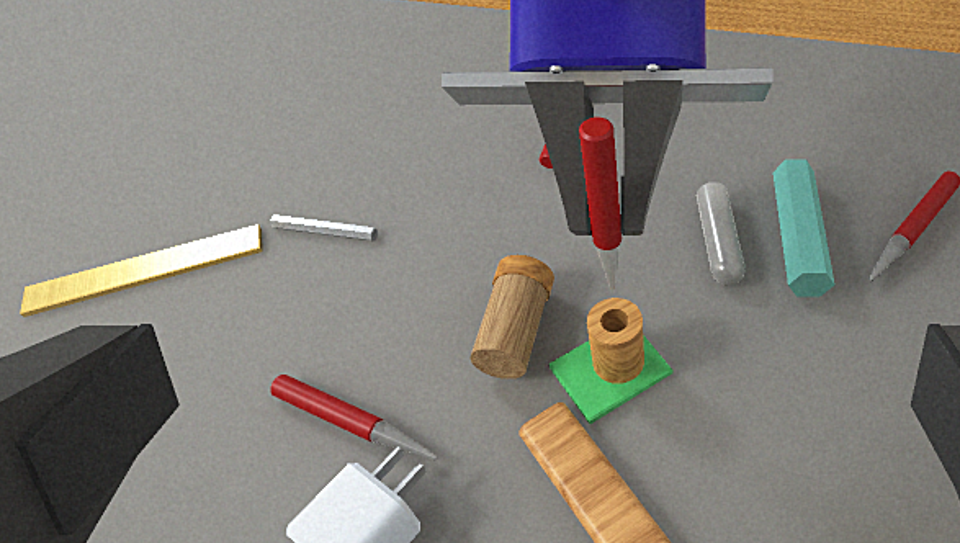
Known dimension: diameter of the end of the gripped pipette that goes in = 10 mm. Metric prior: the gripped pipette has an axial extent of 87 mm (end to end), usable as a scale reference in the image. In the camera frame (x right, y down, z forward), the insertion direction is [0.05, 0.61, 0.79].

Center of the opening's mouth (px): (614, 320)
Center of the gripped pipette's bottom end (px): (612, 287)
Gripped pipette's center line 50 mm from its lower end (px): (604, 205)
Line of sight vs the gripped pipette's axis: 35°
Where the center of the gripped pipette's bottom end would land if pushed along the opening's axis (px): (615, 316)
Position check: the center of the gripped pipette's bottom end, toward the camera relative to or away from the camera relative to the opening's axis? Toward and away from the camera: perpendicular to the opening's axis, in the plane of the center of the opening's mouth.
Away
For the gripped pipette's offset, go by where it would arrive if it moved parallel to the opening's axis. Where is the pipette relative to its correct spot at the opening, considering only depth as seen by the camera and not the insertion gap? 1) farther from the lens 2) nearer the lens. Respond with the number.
1
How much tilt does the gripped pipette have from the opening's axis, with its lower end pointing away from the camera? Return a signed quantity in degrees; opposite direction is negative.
+2
